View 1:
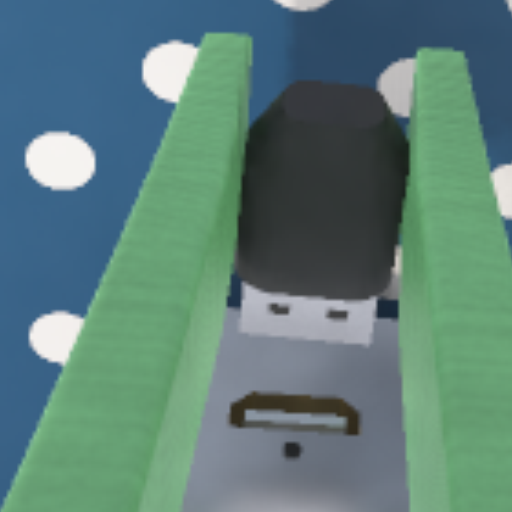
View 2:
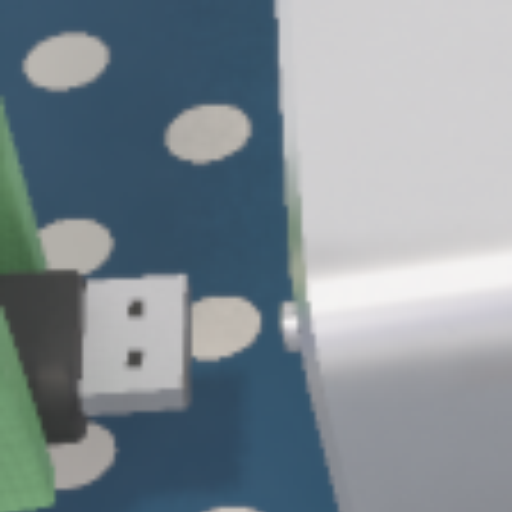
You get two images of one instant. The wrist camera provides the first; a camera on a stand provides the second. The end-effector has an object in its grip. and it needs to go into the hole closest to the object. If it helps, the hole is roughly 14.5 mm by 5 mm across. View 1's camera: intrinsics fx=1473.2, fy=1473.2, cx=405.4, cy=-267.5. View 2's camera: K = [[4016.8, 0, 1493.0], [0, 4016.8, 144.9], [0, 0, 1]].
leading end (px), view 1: (305, 323)
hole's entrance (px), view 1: (295, 412)
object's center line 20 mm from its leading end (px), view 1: (324, 184)
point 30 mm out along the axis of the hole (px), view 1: (312, 193)
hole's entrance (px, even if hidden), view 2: (331, 328)
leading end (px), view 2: (188, 347)
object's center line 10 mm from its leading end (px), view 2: (71, 355)
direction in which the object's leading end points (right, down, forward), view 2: [0.97, -0.06, 0.23]
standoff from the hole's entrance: 13 mm
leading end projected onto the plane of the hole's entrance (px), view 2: (331, 326)
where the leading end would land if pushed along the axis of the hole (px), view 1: (298, 411)
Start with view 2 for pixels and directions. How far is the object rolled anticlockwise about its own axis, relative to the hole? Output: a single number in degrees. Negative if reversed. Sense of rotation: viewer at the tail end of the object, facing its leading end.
0
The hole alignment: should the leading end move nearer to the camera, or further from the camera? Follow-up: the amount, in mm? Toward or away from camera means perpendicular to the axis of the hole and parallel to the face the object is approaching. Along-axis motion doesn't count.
0 mm
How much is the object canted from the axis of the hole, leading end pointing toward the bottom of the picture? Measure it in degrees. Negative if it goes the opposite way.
+5
